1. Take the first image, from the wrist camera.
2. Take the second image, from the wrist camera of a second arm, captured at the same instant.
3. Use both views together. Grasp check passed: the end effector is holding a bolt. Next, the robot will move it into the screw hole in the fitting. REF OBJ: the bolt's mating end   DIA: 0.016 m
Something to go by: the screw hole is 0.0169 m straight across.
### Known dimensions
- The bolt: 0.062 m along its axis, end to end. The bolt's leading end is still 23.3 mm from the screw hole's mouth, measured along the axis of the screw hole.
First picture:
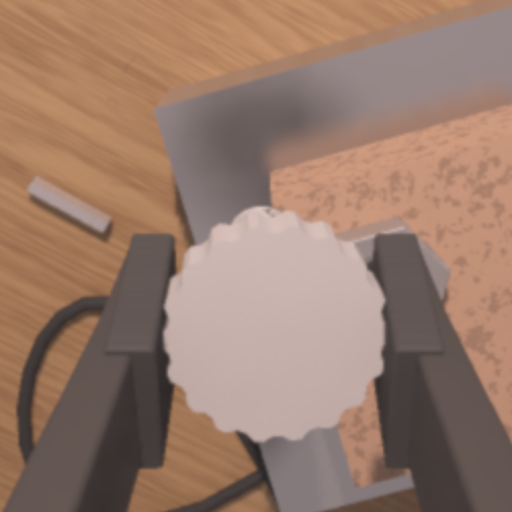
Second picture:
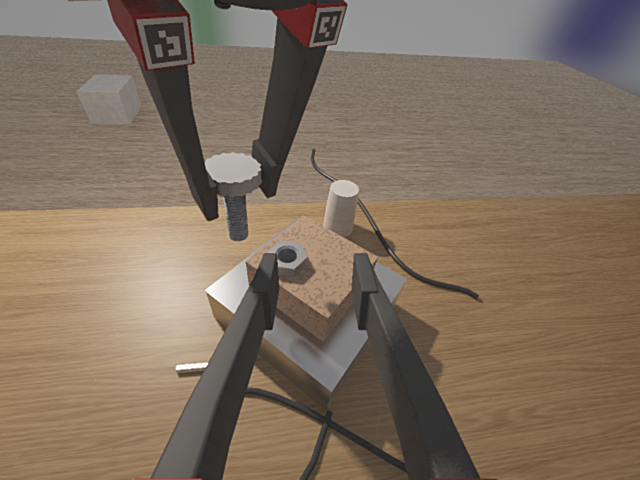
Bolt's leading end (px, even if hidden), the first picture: [261, 238]
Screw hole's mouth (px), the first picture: [386, 290]
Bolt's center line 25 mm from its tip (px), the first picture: [266, 270]
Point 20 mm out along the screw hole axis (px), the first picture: [397, 317]
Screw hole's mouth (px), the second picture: [287, 254]
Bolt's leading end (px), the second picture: [238, 235]
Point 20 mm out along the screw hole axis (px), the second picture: [287, 237]
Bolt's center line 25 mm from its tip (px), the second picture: [236, 210]
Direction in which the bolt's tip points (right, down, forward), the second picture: [-0.10, 0.73, 0.68]
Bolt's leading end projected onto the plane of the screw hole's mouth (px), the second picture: [241, 254]
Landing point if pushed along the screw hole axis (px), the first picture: [261, 213]
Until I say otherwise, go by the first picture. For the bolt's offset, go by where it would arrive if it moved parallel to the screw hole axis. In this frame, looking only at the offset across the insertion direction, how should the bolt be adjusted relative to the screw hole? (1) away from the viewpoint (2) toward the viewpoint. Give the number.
1
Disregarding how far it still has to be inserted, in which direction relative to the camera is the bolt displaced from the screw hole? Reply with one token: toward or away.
toward
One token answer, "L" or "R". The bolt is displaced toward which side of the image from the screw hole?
L
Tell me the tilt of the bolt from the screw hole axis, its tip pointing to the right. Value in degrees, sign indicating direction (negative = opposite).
-2
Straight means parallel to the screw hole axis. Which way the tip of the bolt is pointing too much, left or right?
It points too much to the left.
